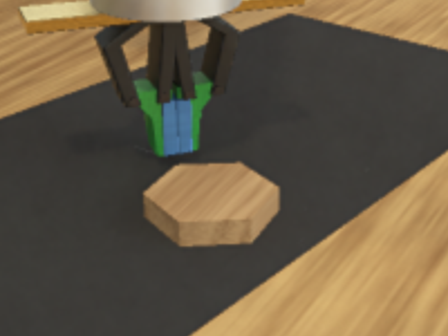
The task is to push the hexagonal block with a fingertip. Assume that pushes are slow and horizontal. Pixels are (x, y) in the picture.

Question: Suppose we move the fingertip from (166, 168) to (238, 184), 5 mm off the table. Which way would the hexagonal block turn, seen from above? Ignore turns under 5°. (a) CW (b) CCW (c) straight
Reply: a
